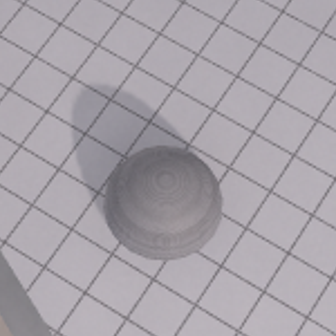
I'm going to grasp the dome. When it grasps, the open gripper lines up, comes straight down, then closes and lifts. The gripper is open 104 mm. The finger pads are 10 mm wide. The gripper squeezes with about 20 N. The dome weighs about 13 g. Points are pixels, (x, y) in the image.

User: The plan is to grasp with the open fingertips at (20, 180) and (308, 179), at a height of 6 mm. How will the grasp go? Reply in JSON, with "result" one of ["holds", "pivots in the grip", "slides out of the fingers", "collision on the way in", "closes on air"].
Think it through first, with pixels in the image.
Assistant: Way in: clear.
The fingers overlap it by 15 mm from their tips.
Width at the pads: 40 mm
Once gripped, the pads press on it about 25° from head-on.
Weight: about 13 g
Center of mass: (163, 195), 7 mm horizontally from the middle of where it's gripped
The pads can hold that.
Answer: {"result": "holds"}
